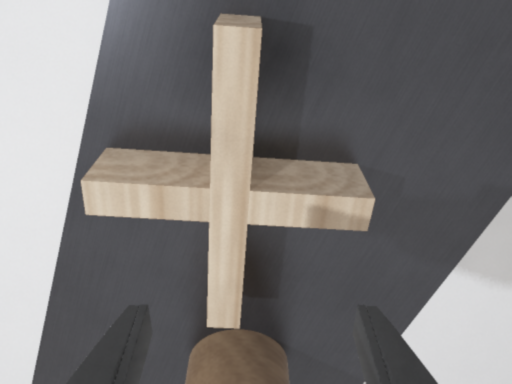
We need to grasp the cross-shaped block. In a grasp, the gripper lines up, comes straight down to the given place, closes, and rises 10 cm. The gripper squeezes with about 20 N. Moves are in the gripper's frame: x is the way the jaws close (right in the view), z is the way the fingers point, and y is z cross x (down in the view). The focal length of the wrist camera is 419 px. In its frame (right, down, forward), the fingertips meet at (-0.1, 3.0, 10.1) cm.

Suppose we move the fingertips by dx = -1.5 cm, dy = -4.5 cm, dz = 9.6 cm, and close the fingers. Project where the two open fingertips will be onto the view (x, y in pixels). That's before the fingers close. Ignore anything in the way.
(152, 47) and (278, 48)

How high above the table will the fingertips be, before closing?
1.0 cm

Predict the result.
It's held firmly, and lifts cleanly.

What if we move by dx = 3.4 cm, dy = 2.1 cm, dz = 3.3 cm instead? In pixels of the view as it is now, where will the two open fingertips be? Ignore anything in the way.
(282, 290) and (428, 291)

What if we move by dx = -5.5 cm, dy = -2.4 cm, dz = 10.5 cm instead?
(69, 95) and (183, 95)

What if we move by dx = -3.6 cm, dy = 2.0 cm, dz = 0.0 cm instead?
(21, 373) and (208, 373)

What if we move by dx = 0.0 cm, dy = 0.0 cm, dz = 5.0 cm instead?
(182, 209) and (324, 210)

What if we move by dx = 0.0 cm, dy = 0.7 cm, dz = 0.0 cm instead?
(154, 337) and (351, 337)

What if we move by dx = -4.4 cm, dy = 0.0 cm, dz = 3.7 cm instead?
(37, 230) and (191, 230)

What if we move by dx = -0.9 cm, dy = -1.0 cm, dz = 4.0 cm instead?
(147, 197) and (304, 198)
